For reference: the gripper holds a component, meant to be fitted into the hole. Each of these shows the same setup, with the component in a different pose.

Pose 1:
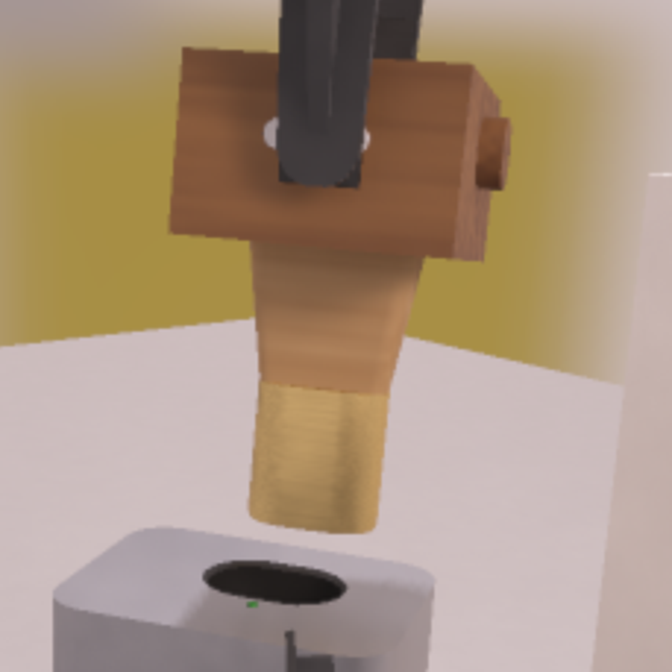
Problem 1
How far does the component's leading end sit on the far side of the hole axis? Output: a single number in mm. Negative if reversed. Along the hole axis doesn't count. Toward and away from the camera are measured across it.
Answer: -5.8
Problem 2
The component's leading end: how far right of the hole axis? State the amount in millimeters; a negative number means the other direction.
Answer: 6.2
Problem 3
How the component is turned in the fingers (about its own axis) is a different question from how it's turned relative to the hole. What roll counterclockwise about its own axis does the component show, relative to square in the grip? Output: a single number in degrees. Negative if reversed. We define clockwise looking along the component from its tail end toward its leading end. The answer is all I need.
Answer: -3
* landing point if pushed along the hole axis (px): (307, 595)
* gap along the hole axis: 14.1 mm

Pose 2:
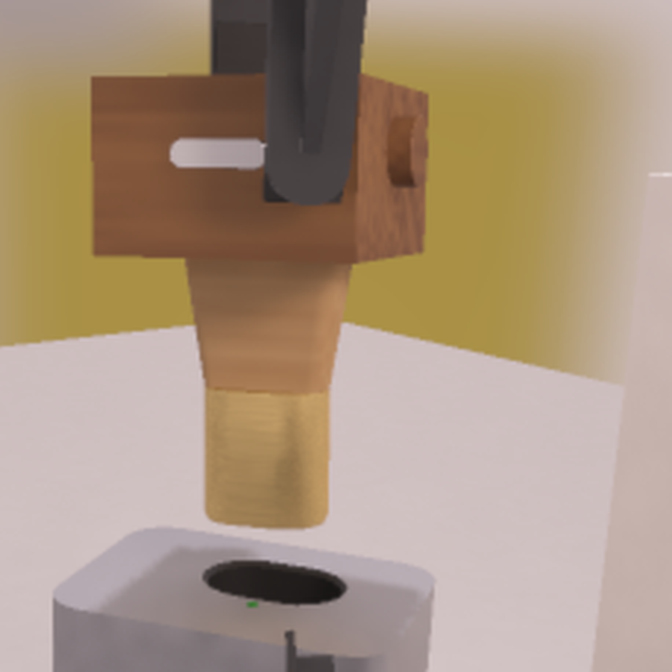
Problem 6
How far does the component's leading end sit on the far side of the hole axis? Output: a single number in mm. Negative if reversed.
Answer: 3.0
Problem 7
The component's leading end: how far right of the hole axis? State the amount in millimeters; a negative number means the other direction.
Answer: -2.3
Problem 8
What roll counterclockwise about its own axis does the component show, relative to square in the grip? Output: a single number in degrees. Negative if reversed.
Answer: -30
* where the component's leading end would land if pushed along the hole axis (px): (262, 575)
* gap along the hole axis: 11.4 mm

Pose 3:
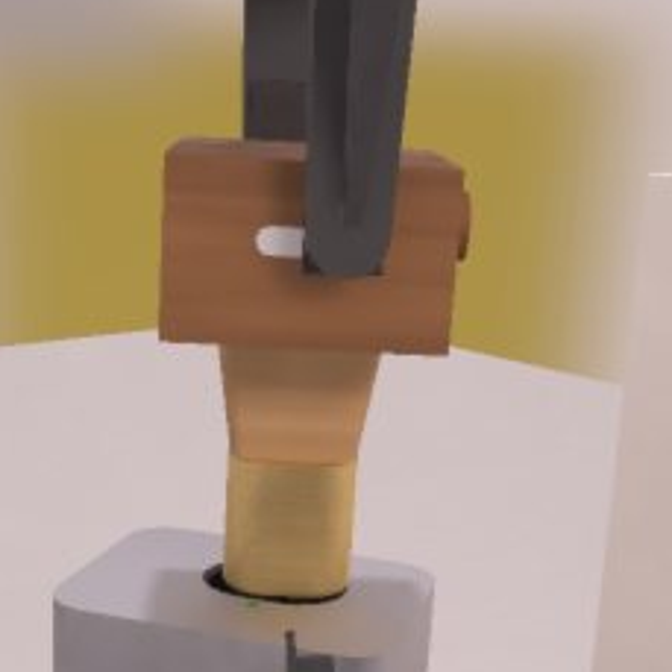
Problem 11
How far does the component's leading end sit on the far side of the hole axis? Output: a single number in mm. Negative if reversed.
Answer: -0.5
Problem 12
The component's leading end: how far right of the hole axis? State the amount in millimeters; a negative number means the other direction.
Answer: 2.1
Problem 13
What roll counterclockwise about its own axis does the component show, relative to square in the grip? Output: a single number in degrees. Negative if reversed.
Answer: -11
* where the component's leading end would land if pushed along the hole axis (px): (285, 583)
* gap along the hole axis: 0.5 mm

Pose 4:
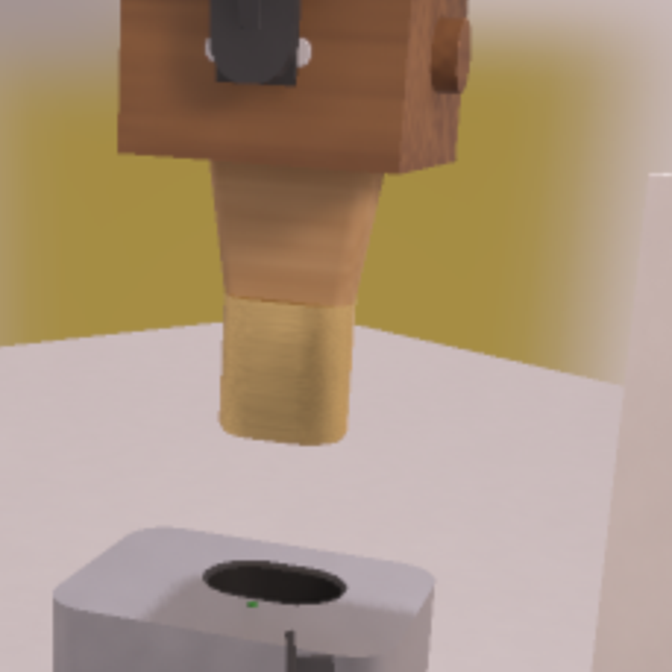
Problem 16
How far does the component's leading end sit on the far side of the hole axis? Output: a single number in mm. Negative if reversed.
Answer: 0.0
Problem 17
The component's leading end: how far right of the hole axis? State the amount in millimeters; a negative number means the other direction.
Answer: 0.0
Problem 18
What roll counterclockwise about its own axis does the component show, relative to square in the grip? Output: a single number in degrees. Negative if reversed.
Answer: 0
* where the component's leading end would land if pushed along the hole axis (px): (274, 581)
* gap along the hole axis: 29.2 mm

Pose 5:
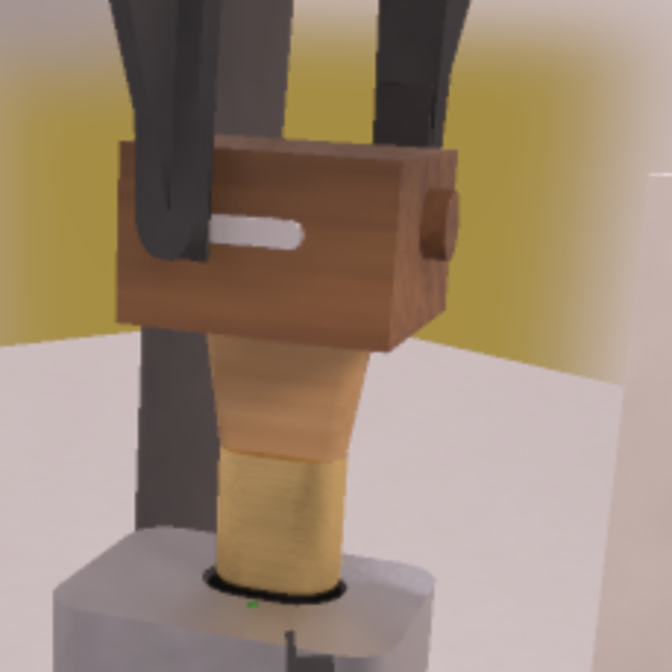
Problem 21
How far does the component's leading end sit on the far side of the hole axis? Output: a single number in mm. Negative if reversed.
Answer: -0.4
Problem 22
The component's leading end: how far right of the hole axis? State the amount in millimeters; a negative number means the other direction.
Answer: 0.5
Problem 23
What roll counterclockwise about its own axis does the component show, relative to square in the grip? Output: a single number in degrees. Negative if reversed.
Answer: 24
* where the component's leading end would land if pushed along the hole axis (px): (276, 582)
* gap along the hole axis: 1.3 mm

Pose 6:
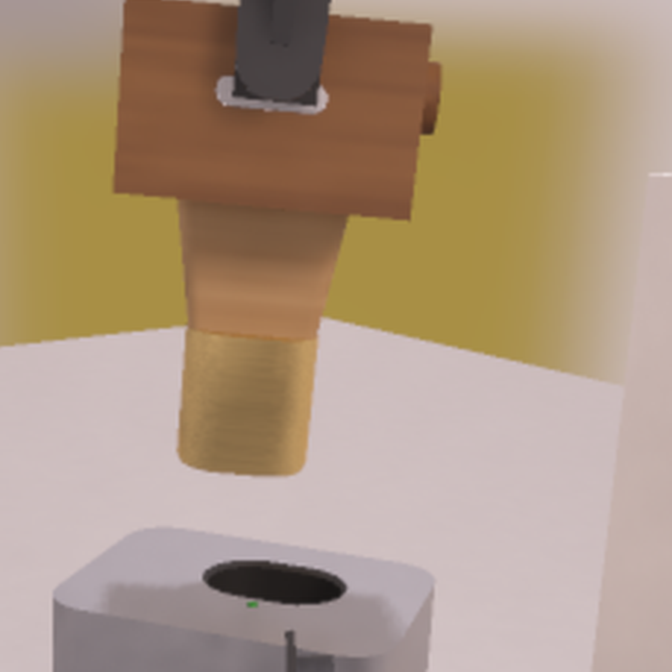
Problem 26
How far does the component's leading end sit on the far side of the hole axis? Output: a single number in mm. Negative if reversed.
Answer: -0.6
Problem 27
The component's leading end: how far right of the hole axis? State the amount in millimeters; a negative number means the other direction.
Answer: -7.3
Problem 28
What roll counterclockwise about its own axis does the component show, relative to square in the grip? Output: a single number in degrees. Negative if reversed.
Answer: -1
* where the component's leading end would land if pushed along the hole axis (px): (235, 580)
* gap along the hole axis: 23.1 mm

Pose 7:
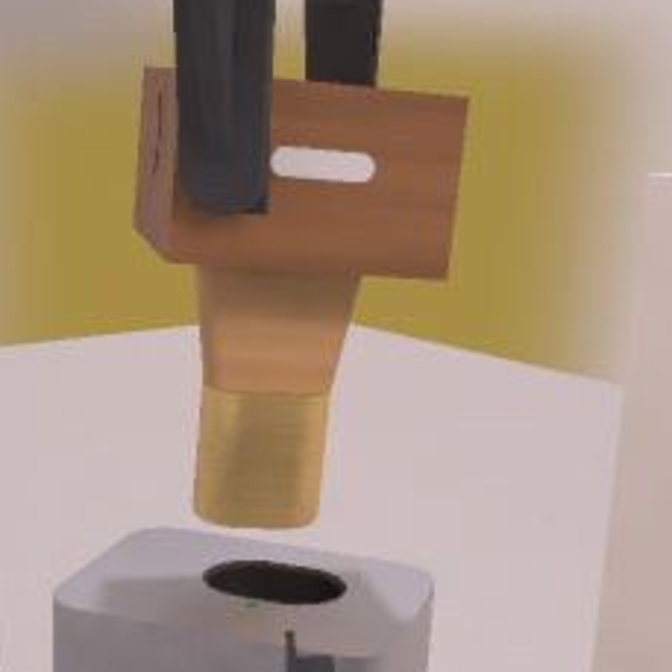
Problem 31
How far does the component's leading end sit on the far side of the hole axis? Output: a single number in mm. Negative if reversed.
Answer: 1.7
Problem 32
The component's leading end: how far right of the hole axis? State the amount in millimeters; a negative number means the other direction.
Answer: -4.4
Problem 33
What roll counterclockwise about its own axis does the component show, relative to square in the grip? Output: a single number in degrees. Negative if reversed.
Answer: 30
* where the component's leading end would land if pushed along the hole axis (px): (251, 577)
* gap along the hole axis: 12.3 mm

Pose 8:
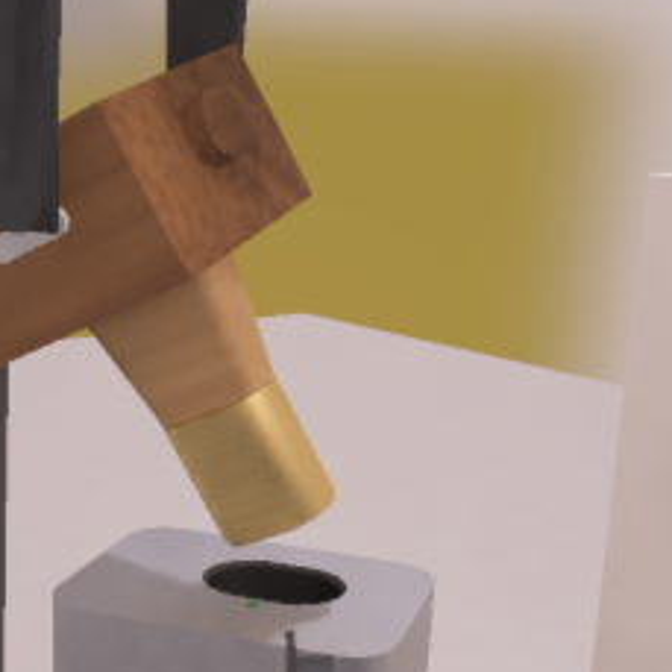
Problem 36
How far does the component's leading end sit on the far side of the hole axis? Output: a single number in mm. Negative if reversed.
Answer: -2.5
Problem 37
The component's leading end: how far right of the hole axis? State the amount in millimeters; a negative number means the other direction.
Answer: 0.8
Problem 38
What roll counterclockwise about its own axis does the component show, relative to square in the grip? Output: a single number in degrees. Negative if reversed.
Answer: -3
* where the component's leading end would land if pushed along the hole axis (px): (278, 586)
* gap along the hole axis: 13.2 mm
